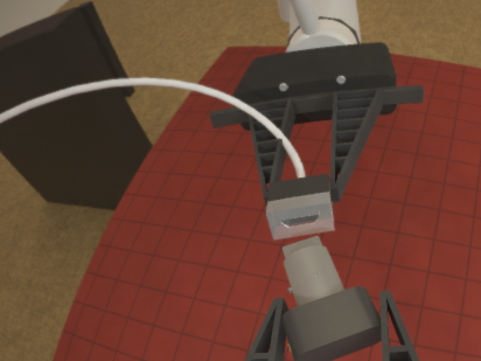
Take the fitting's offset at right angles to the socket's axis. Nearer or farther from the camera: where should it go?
nearer
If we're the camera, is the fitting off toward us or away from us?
away from us
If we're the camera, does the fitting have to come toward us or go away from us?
toward us
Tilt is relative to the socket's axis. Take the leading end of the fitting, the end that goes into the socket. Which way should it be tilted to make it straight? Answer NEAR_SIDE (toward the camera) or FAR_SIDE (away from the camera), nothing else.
FAR_SIDE
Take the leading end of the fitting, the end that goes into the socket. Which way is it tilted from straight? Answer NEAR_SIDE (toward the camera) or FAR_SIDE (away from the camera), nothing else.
NEAR_SIDE
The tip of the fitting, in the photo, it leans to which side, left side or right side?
left
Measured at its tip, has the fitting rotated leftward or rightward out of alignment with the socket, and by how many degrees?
Leftward, 16°
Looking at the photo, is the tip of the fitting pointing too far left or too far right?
It's pointing too far left.
